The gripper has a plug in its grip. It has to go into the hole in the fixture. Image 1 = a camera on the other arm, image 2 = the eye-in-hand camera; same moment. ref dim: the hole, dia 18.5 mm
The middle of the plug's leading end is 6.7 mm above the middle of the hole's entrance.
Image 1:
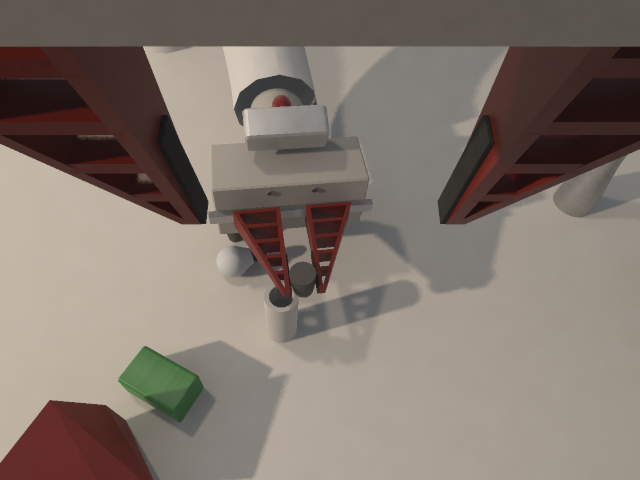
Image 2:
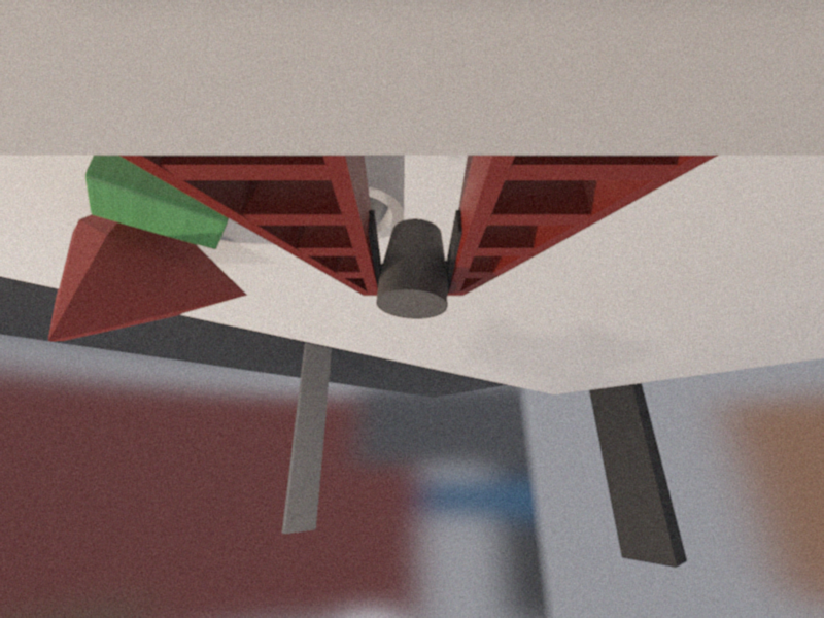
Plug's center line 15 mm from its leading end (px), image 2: (413, 280)
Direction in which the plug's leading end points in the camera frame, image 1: [0.00, 0.57, 0.82]
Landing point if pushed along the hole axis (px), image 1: (303, 293)
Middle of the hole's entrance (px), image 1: (281, 296)
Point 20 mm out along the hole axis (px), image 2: (357, 276)
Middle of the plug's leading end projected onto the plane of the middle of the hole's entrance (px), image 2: (416, 215)
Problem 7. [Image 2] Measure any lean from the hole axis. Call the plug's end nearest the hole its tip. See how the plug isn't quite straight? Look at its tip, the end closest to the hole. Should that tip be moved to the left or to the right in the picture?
Left
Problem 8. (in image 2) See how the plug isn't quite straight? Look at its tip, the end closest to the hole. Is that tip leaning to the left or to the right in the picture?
Right
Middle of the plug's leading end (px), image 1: (303, 288)
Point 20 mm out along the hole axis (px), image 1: (281, 282)
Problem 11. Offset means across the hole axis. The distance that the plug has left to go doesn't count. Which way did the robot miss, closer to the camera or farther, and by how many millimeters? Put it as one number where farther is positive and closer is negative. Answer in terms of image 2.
-2 mm
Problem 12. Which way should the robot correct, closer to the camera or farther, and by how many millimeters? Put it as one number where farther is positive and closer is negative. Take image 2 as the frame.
+2 mm
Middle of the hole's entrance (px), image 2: (361, 216)
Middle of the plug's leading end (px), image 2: (416, 234)
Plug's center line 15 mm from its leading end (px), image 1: (302, 278)
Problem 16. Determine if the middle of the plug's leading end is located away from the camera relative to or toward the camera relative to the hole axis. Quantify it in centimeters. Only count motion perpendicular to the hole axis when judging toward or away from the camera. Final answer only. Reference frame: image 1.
Away, 0.3 cm
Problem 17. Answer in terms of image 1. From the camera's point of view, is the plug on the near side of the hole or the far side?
The far side.
